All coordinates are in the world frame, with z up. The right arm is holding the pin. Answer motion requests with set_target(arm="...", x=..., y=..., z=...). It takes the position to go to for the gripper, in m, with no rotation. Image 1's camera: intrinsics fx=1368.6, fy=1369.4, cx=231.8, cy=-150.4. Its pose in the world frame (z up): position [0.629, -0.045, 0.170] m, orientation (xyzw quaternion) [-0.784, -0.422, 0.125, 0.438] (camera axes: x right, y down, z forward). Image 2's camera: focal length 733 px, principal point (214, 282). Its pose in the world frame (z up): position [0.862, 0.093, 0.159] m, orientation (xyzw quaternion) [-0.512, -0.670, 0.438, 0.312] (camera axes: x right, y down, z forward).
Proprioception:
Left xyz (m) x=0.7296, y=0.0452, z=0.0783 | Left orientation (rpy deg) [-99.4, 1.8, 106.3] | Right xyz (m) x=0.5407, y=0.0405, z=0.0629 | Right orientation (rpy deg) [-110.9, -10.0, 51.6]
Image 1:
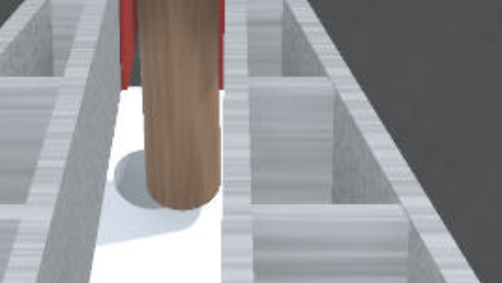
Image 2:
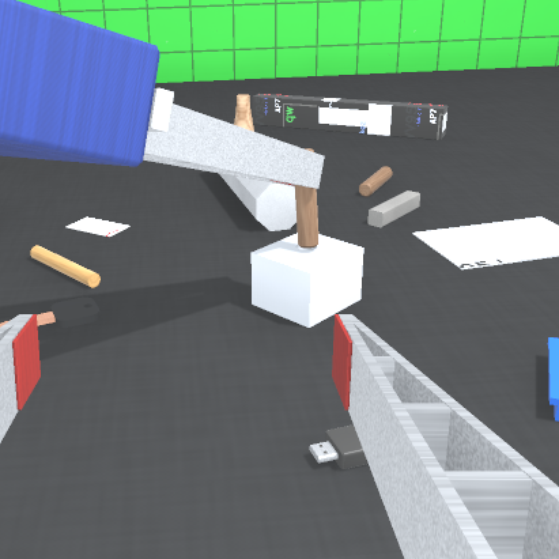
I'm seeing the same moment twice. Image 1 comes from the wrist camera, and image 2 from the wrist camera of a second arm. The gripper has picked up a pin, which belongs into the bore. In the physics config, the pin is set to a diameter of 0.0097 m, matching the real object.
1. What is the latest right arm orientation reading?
[-110.9, -10.0, 51.6]
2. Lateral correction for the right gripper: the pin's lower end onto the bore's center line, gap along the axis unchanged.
set_target(arm="right", x=0.5361, y=0.0388, z=0.0629)
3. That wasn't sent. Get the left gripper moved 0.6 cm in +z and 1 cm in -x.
set_target(arm="left", x=0.7196, y=0.0452, z=0.0843)
